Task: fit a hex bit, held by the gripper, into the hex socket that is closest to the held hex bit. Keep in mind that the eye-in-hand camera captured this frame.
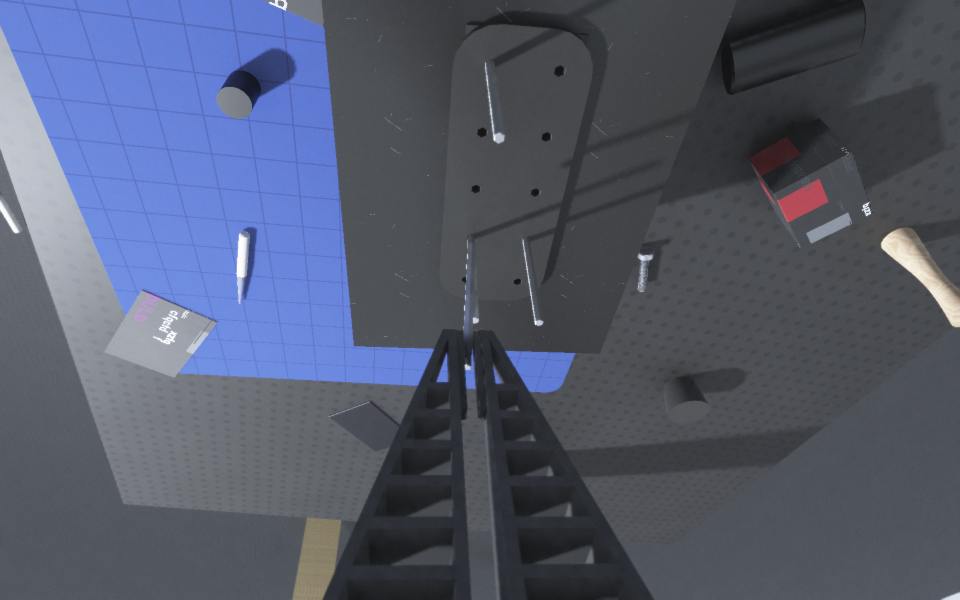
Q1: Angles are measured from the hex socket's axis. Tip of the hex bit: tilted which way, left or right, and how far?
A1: 4.0° to the right
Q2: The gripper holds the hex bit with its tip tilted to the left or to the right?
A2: The tip is tilted to the right.
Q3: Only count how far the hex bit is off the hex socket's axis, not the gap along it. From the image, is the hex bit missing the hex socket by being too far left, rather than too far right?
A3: Yes
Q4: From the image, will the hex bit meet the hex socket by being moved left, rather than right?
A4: No
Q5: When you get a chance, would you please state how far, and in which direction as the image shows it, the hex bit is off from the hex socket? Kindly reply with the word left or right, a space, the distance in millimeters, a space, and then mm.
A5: left 2.9 mm
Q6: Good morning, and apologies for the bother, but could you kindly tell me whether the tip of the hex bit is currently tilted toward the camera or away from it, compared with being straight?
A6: Toward
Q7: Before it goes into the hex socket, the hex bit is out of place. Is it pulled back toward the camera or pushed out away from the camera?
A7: Pushed out
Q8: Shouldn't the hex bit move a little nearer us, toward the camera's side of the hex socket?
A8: Yes
